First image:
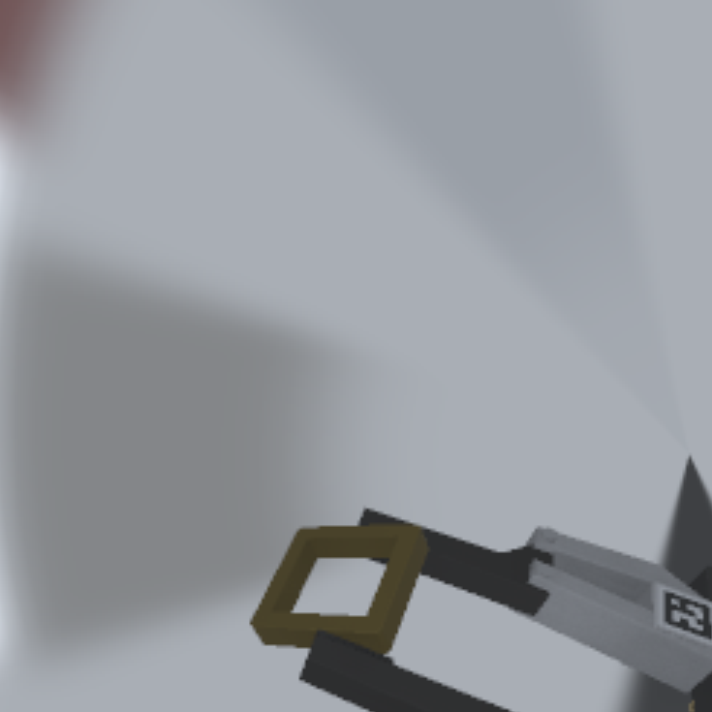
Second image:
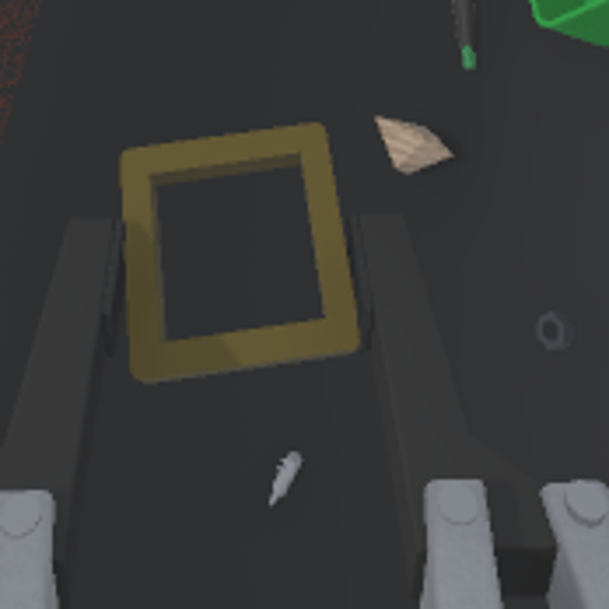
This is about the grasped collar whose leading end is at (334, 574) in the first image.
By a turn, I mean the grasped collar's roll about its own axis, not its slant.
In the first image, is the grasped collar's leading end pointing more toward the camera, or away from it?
toward
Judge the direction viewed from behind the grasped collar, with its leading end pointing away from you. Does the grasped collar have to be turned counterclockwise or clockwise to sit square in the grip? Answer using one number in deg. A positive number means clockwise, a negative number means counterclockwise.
6
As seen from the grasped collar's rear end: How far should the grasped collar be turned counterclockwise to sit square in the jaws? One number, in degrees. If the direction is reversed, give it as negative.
-6
